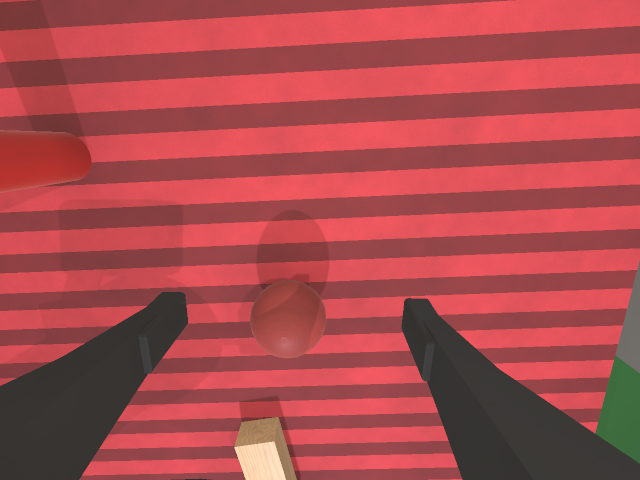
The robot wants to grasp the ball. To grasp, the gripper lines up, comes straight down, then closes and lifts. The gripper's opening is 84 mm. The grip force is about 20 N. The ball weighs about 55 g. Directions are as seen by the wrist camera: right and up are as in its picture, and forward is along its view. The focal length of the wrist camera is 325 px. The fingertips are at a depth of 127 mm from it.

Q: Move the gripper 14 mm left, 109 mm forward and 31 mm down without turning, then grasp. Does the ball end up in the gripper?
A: Yes
